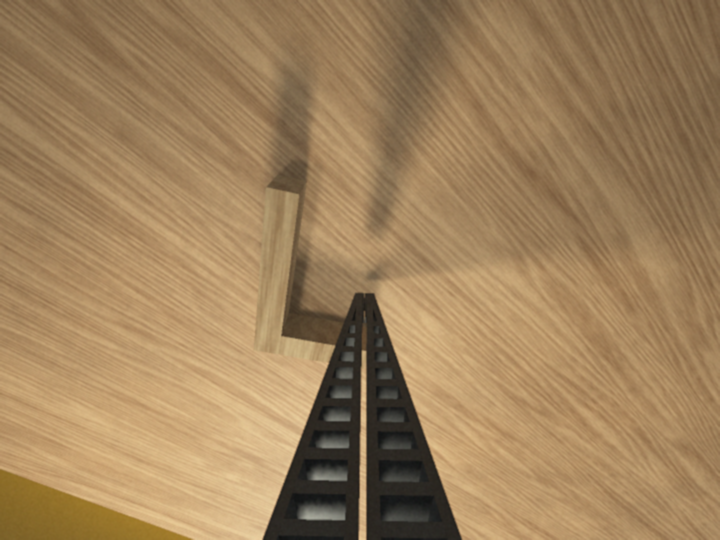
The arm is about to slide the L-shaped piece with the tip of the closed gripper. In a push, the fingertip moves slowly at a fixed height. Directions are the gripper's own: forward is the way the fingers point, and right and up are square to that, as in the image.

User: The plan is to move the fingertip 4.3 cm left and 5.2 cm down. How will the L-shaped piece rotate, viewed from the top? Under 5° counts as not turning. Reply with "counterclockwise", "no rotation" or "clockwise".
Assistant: clockwise
